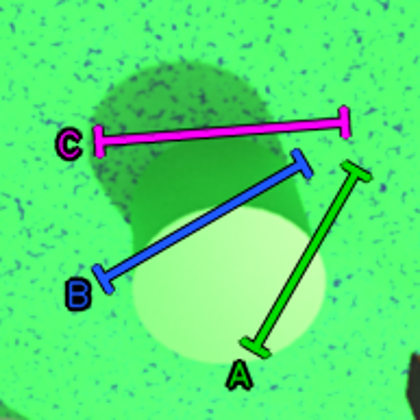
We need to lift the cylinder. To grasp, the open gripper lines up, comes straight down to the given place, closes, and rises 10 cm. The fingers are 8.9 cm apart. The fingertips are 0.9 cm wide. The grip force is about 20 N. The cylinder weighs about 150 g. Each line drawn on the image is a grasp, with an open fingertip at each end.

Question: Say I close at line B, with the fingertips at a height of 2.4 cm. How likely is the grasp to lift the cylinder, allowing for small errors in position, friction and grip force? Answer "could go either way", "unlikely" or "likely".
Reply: likely
